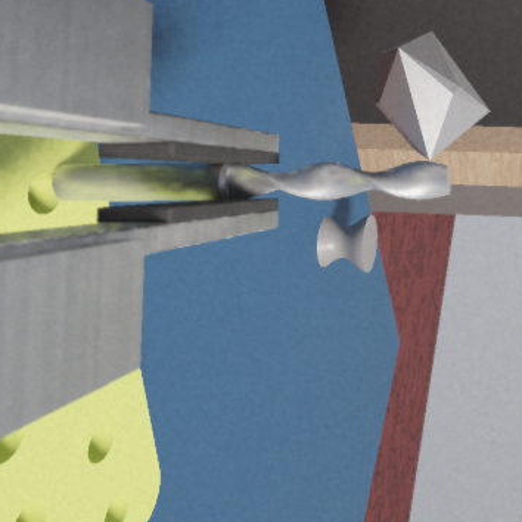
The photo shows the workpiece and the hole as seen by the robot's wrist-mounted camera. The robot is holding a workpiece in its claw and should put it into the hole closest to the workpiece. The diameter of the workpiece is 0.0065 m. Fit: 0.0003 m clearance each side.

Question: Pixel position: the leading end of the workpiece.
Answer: [63, 182]
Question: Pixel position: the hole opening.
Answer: [45, 193]
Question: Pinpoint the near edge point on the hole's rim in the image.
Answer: [28, 193]
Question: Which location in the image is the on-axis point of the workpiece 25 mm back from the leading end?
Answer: [199, 181]
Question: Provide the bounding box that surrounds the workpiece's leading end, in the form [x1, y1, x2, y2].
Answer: [51, 167, 73, 197]
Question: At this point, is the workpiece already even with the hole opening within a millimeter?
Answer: Yes
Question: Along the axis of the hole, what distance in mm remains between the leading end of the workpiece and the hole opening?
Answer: 0 mm
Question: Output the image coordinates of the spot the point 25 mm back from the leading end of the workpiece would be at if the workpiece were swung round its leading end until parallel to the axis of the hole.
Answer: [197, 187]
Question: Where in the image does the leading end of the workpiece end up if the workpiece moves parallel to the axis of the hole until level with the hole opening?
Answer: [61, 182]
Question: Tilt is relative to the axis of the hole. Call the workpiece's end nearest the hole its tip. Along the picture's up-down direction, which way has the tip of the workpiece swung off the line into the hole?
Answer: Downward
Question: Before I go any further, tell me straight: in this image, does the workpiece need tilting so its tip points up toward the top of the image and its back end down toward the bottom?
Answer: Yes
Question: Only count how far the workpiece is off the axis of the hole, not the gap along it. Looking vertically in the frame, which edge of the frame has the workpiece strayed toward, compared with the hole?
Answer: The top edge
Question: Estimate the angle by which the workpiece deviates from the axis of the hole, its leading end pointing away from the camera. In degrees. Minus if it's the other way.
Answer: -1
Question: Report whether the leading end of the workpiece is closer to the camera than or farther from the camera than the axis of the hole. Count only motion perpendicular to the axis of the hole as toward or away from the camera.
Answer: Farther
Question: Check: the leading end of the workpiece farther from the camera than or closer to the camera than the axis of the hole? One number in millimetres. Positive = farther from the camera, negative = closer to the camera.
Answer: 3
